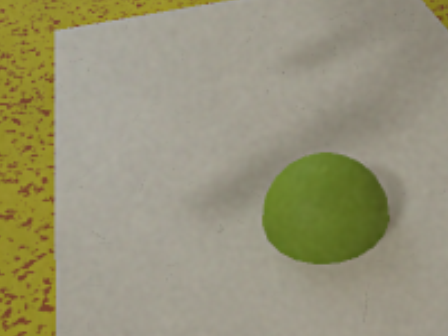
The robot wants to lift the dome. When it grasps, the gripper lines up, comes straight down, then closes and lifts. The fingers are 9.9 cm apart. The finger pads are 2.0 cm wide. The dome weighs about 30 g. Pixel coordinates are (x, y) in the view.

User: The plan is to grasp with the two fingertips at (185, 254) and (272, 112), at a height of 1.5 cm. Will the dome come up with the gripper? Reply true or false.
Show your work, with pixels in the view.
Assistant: Way in: clear.
Between the pads: nothing. They close 0.9 cm to the side of it.
Answer: false
